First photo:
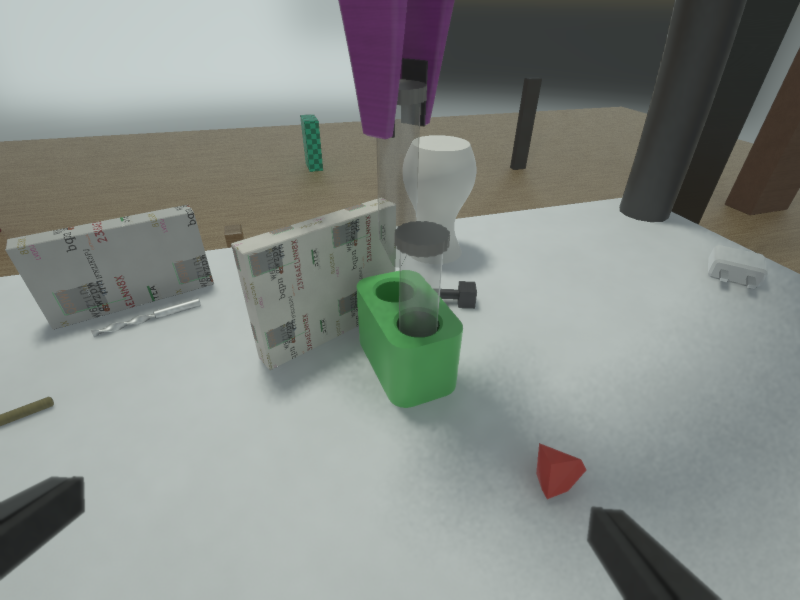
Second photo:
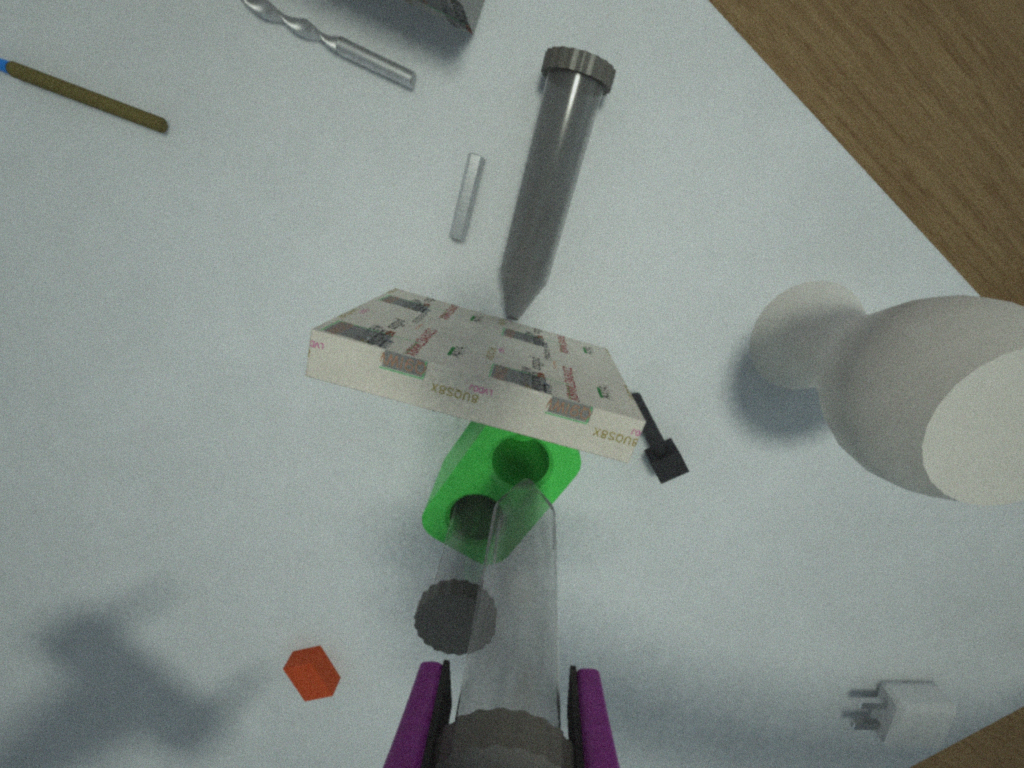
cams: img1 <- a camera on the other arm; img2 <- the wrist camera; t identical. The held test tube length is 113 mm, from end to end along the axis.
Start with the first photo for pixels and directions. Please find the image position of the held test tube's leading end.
x=397, y=265
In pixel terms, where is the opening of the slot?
x=394, y=289
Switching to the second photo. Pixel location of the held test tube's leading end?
x=526, y=484
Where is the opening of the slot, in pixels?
x=520, y=464
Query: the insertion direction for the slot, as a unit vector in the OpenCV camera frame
[0.04, -0.35, 0.94]
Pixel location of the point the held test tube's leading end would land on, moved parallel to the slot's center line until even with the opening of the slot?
x=527, y=463
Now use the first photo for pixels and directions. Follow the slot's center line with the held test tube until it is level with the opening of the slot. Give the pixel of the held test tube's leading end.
x=397, y=287
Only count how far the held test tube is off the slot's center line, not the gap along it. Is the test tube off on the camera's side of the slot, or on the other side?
the other side
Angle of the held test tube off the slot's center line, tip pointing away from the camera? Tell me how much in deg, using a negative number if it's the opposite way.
1
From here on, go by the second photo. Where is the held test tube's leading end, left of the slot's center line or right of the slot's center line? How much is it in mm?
Right, 3.4 mm
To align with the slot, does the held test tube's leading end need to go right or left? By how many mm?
Left, 3.4 mm
